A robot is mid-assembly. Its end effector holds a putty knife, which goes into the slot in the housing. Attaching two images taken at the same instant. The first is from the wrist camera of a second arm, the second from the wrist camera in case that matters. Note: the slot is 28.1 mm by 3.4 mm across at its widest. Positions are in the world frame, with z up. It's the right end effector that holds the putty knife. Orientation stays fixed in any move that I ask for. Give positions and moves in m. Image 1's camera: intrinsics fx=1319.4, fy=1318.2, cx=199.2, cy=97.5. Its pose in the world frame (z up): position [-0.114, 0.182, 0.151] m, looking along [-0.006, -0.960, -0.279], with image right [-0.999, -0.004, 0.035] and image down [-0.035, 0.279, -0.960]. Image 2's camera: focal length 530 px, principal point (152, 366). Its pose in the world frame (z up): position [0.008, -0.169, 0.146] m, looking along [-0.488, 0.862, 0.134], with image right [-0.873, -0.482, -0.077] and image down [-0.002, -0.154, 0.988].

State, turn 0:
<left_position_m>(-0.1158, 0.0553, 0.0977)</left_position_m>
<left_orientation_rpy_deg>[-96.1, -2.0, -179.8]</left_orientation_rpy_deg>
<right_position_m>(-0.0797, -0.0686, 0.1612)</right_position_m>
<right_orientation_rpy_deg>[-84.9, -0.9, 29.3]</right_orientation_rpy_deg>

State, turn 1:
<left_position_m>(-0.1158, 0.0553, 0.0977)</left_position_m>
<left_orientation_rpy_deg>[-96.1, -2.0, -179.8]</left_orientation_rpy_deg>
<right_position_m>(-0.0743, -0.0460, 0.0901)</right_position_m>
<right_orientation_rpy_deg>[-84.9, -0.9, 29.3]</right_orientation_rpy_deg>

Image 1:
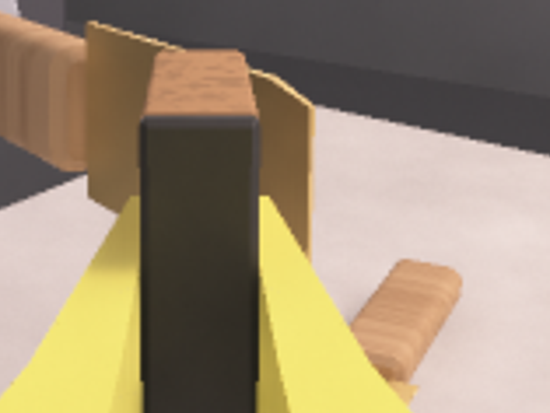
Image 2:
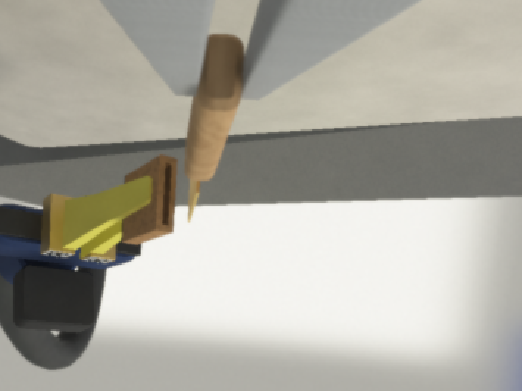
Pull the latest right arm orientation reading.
[-84.9, -0.9, 29.3]
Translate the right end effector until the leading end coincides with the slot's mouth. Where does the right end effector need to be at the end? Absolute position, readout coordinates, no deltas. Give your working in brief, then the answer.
Now at (-0.0743, -0.0460, 0.0901)
Move by (0.0119, 0.0006, -0.0004)
x: -0.0743 + 0.0119 = -0.0624
y: -0.0460 + 0.0006 = -0.0454
z: 0.0901 - 0.0004 = 0.0897
Answer: (-0.0624, -0.0454, 0.0897)
